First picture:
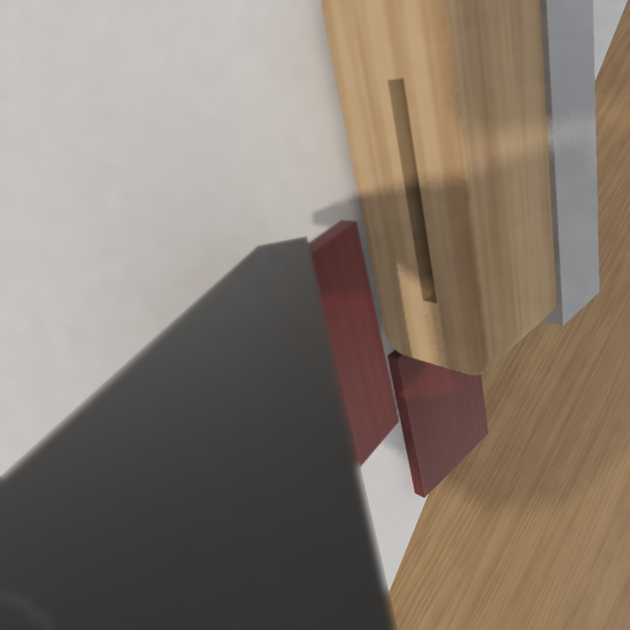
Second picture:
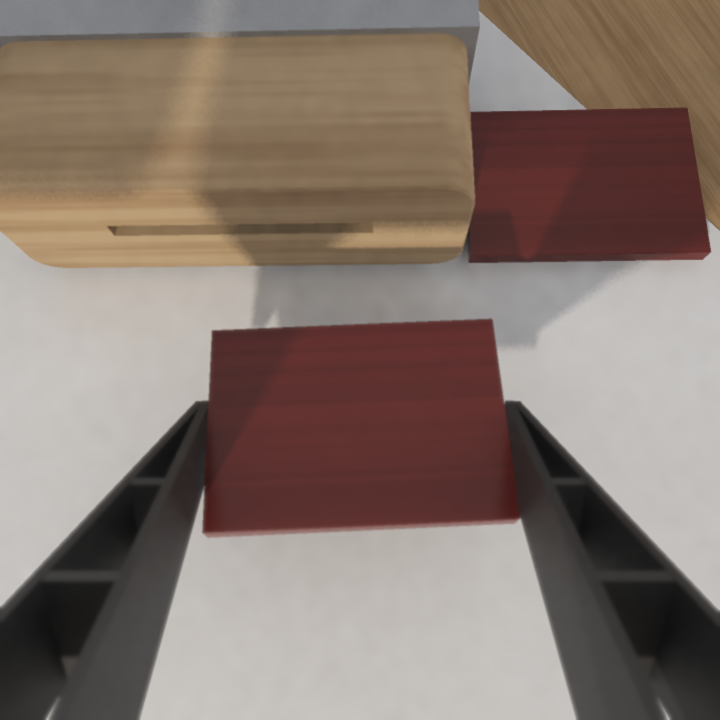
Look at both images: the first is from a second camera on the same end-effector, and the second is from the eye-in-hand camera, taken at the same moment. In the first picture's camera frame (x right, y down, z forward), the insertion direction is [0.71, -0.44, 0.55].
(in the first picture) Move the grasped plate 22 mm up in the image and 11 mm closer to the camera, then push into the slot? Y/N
No. Tilt the grasped plate's back end 6 deg up in the image and 5 deg farther from the camera, pivoting on its leading end. Then make that move, and slide it straight in.

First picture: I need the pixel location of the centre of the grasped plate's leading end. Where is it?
[372, 328]

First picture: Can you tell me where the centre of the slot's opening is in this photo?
[414, 199]

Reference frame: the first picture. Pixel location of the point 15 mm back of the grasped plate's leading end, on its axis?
[337, 362]

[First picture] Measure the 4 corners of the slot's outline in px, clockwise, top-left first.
[387, 80], [403, 78], [437, 303], [422, 300]

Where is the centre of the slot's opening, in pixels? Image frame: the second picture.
[241, 229]

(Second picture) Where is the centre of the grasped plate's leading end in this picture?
[352, 328]

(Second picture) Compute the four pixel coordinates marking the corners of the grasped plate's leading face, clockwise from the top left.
[211, 329], [492, 318], [488, 327], [215, 338]

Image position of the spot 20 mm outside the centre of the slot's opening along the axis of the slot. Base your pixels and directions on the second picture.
[236, 315]

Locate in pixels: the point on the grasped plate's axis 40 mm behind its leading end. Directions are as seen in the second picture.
[361, 525]

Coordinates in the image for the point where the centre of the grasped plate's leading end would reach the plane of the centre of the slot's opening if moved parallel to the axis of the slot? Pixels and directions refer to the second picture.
[352, 225]

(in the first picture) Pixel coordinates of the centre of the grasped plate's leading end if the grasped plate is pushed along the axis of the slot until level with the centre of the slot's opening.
[431, 288]

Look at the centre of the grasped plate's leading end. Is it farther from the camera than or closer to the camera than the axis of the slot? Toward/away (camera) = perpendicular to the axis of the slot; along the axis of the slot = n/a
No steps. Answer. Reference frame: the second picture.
closer

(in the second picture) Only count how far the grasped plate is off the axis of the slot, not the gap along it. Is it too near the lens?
Yes

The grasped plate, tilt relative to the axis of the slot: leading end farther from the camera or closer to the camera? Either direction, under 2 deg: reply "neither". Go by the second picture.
farther

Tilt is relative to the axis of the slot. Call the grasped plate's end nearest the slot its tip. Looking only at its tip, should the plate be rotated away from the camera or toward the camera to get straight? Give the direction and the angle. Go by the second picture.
Toward the camera, 8°
